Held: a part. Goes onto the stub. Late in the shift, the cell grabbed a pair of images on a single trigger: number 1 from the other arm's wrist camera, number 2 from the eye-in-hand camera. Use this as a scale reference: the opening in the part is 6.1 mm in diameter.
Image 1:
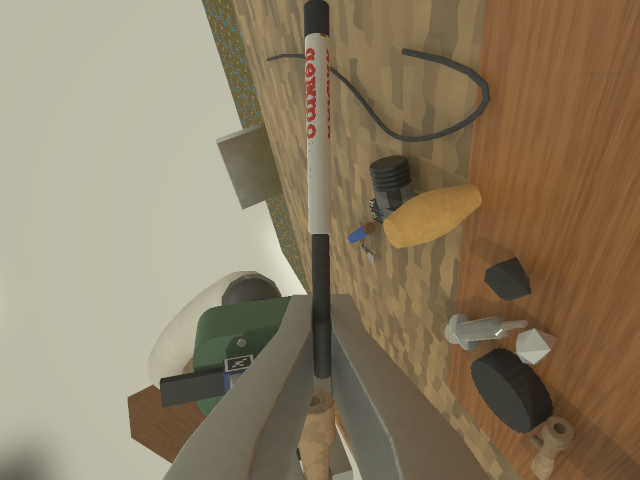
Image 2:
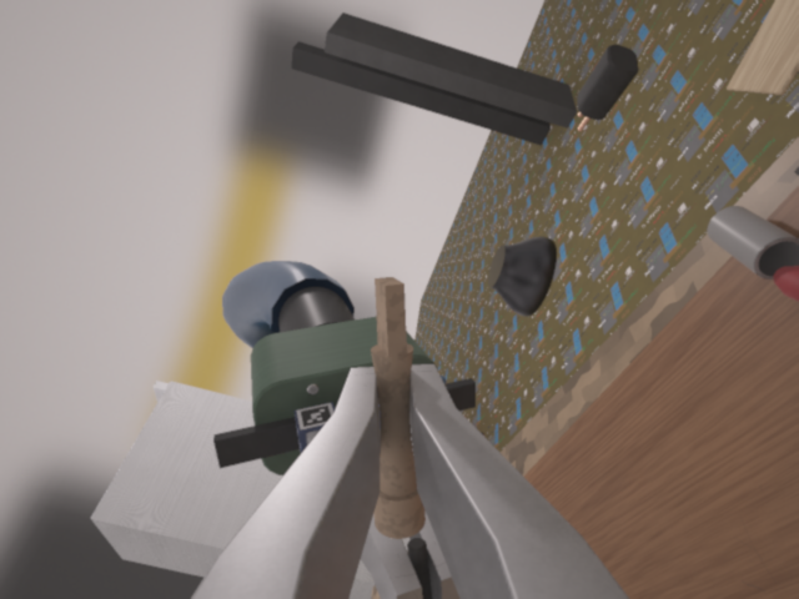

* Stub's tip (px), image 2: [416, 542]
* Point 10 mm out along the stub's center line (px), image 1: [323, 405]
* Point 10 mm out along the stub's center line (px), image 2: [413, 512]
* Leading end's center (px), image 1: [311, 400]
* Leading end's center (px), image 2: [400, 520]
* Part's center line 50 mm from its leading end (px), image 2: [392, 356]
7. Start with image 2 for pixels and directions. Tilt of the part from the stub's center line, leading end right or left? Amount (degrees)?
Left, 3°
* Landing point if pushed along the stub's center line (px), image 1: [310, 377]
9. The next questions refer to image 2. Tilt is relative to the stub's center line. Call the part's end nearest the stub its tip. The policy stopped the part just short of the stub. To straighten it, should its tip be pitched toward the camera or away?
Its tip should be pitched toward the camera.
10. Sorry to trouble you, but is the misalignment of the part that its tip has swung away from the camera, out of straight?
Yes
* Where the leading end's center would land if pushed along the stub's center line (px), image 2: [402, 544]
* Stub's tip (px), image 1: [322, 375]
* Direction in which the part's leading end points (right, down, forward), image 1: [-0.07, -0.99, -0.14]
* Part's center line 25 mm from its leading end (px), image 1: [316, 470]
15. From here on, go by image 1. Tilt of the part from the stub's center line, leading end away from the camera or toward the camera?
Toward
